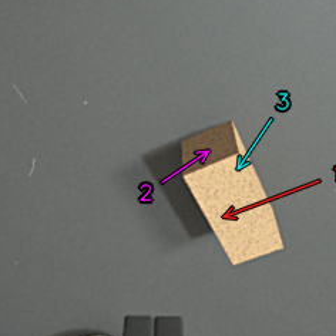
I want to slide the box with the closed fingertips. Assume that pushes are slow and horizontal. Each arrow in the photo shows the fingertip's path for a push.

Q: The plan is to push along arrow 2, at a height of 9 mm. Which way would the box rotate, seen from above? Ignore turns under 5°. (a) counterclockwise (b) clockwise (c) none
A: b
